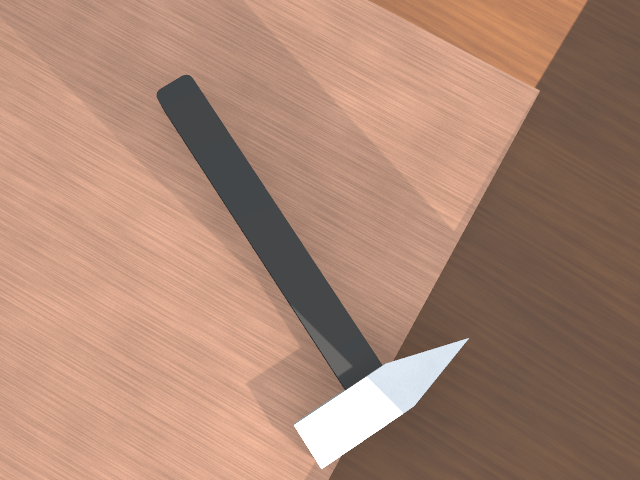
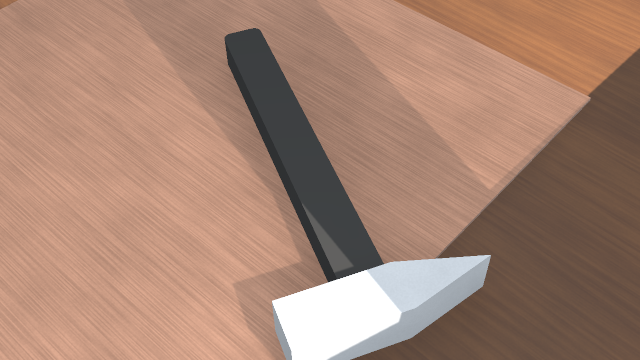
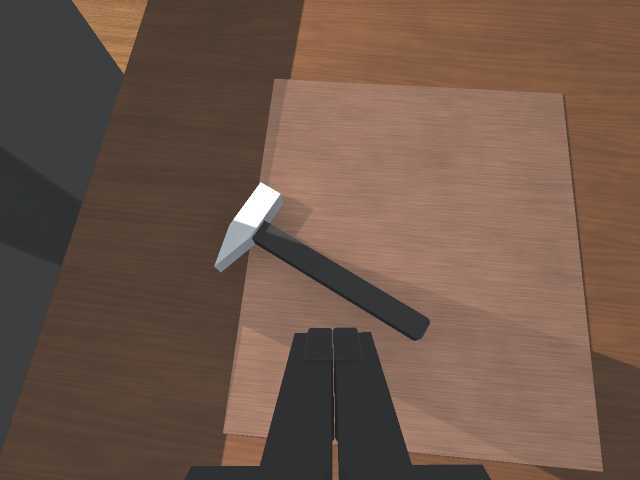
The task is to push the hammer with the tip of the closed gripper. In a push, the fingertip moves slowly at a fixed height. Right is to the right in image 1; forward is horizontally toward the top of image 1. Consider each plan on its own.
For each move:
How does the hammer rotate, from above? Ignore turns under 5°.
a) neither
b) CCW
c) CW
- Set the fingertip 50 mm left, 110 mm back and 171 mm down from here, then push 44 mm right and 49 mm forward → c
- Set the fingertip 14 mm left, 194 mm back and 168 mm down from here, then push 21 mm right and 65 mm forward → c
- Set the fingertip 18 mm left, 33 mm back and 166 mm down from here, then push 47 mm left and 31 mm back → b
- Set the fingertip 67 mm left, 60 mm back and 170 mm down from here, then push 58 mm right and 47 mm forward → c
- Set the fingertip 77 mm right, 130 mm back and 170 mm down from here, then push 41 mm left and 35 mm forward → b
